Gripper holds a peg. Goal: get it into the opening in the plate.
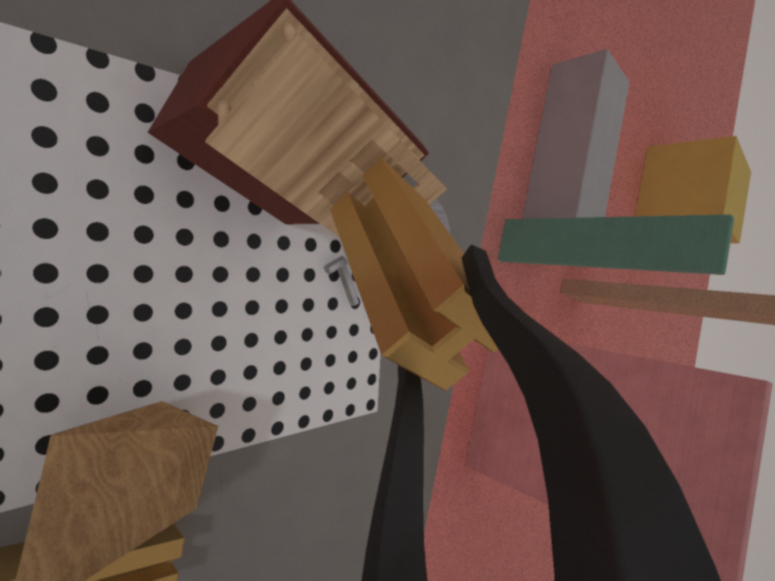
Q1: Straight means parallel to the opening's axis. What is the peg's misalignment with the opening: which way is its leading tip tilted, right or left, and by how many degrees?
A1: Left, 2 degrees
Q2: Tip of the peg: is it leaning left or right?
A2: Left.
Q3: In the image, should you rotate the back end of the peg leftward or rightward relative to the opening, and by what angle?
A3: Leftward, 2°
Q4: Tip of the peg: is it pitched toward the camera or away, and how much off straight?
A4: Away, 5°
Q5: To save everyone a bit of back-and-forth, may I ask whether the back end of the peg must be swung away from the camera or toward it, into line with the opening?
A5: Away
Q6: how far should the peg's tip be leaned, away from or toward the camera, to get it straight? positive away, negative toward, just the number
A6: -5°
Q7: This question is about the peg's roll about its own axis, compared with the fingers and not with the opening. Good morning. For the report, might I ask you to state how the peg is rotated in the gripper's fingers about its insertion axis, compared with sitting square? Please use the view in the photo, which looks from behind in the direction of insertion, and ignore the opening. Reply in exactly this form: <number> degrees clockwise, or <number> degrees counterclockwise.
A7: 21 degrees clockwise
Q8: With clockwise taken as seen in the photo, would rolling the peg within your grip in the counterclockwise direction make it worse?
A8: No
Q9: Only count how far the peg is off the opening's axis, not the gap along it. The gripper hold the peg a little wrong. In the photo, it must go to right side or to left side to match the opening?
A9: Left side
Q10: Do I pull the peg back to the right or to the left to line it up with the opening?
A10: left
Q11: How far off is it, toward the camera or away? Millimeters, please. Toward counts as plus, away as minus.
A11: -2.4 mm
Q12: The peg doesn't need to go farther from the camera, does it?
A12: No, it doesn't.
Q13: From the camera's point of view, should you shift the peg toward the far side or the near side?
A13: The near side
